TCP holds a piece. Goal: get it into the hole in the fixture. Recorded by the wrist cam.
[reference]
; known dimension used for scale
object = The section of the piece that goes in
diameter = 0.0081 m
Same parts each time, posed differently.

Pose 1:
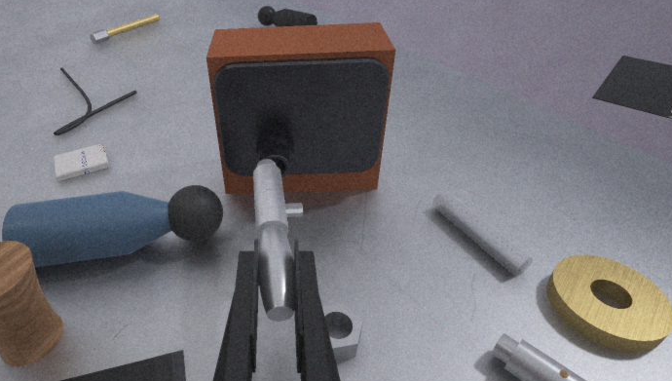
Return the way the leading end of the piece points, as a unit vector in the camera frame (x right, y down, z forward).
[-0.07, -0.62, 0.78]

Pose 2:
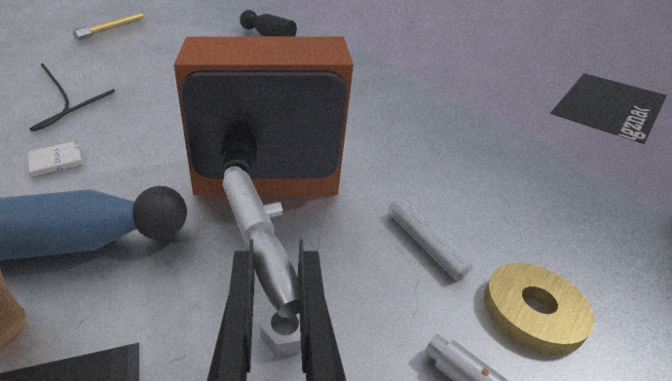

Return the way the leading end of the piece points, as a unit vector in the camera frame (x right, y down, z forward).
[-0.32, -0.55, 0.77]

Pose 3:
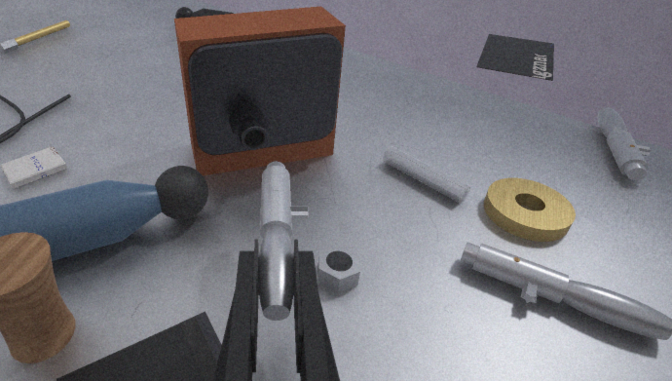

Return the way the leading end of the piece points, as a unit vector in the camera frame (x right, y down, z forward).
[0.01, -0.60, 0.80]
